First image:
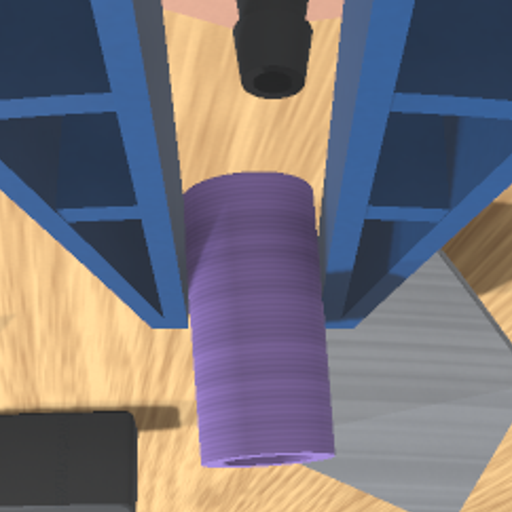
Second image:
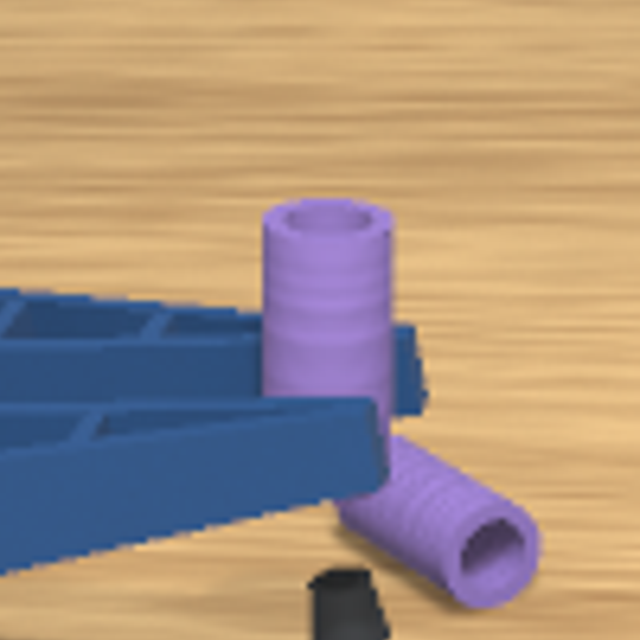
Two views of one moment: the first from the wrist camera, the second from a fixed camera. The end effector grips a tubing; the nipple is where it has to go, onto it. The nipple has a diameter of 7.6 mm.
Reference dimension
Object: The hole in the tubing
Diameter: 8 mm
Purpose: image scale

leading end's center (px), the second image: [326, 479]
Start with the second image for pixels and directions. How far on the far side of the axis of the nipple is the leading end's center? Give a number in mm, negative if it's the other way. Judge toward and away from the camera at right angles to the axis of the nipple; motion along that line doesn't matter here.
-2.7
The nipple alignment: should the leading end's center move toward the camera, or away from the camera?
away
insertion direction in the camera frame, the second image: [0.14, 0.91, 0.38]
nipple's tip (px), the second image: [340, 579]
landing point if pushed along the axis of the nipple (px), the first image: [247, 89]
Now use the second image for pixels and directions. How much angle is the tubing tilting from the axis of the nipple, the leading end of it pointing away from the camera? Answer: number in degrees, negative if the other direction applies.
-1.1
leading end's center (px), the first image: [247, 192]
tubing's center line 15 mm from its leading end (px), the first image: [259, 349]
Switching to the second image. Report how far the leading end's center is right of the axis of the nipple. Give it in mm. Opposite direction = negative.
0.4
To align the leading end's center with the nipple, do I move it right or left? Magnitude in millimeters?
left, 0.4 mm
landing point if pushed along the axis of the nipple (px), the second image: [346, 591]
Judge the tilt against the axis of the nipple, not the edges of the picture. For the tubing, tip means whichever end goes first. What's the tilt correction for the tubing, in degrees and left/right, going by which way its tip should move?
10.0° right
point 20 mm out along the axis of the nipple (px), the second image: [304, 385]
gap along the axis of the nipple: 11.6 mm
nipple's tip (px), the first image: [273, 82]
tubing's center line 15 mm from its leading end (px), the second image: [327, 325]
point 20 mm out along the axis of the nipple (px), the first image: [274, 268]
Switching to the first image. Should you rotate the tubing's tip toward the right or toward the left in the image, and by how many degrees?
Toward the right, 4.1°
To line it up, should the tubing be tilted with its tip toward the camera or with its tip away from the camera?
Tilt it 9.1° with its tip away from the camera.
